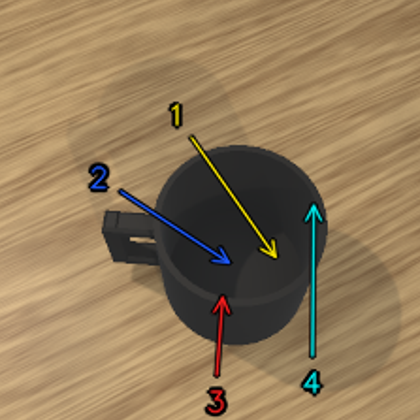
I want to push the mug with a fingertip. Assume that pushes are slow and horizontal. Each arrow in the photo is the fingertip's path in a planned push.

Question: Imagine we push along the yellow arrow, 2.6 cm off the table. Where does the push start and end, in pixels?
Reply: From (191, 137) to (275, 256)

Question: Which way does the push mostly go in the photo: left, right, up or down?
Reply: down

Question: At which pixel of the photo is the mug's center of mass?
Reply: (226, 253)

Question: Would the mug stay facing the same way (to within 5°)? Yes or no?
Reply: No
